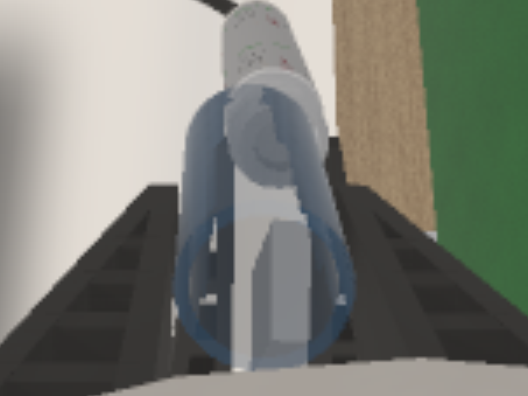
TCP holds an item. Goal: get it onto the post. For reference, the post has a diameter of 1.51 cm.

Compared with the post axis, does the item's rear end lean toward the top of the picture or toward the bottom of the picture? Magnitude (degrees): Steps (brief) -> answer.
Leading end at [250, 147]
30 mm back along its center line: [258, 227]
If it were straight, that would be at [257, 212]
The difference has a component of 14.8 px toward the bottom of the picture
At about 8.36 px/mm, that's 14.8 / 8.36 = 1.8 mm
Its rear end leans asin(1.8 / 30) = 3° that way, so its leading end points toward the top of the picture
=> 3° down

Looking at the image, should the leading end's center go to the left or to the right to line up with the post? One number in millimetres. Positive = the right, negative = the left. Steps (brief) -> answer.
Leading end at [250, 147], post at [280, 146]
Gap along the axis ≈ 2.3 mm
Pushed straight on, it lands at [249, 143]
Its miss has a component of 30.3 px to the left
Scale that way ≈ 6.9 px/mm
Offset = 30.3 / 6.9 = 4.4 mm
=> 4.4

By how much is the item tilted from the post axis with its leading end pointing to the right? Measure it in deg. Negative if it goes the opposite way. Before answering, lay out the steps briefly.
Leading end at [250, 147]
30 mm back along its center line: [258, 227]
If it were straight, that would be at [257, 212]
The difference has a component of 0.8 px to the right
At about 8.56 px/mm, that's 0.8 / 8.56 = 0.1 mm
Its rear end leans asin(0.1 / 30) = 0° that way
=> 0

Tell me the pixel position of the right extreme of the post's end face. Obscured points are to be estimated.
[320, 146]

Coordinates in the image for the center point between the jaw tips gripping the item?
[257, 203]

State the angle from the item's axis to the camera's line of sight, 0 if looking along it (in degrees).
18

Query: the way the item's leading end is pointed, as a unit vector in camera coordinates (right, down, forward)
[0.01, -0.15, 0.99]
